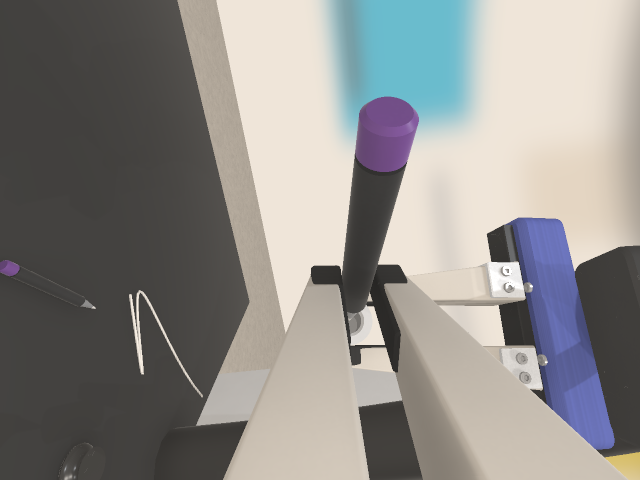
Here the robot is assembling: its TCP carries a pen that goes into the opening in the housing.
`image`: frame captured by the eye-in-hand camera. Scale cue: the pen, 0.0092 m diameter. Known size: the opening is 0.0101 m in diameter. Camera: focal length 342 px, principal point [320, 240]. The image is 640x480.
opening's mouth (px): [348, 320]
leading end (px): [349, 319]
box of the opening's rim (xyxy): [335, 307, 361, 333]
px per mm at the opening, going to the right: 2.5
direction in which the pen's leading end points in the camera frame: [0.01, 0.54, 0.84]

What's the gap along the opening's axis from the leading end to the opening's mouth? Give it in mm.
Unclear from nearly end-on: probably 0 to 13 mm. A look from the side would settle it.
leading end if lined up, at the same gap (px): [348, 319]
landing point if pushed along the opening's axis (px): [348, 320]
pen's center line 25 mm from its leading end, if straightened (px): [351, 313]

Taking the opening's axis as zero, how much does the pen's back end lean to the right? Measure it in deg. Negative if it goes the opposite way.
+2.3

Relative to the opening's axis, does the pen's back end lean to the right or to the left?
right

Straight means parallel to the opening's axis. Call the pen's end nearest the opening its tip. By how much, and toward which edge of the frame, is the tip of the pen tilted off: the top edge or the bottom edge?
15.0° toward the bottom edge

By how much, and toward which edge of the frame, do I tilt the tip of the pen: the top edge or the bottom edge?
15.0° toward the top edge
